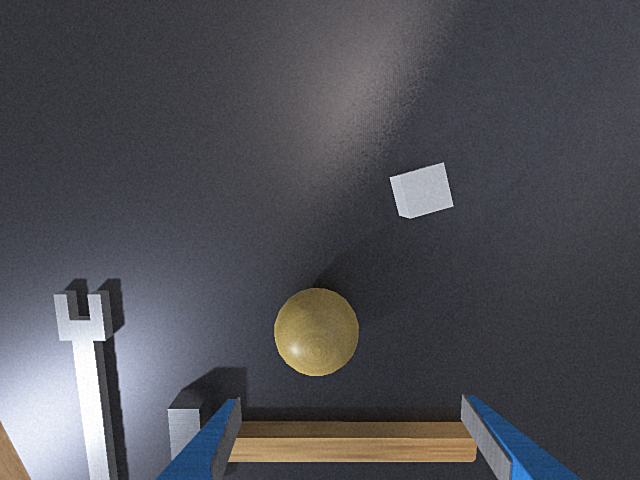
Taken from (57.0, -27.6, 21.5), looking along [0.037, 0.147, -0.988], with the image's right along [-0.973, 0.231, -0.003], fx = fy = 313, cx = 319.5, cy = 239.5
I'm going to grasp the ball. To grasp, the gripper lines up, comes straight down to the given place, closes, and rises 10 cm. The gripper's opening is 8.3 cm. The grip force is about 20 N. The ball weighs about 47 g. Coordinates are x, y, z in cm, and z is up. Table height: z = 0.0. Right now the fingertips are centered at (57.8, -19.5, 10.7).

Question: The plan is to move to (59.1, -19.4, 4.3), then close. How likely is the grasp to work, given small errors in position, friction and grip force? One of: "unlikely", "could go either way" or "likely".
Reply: could go either way
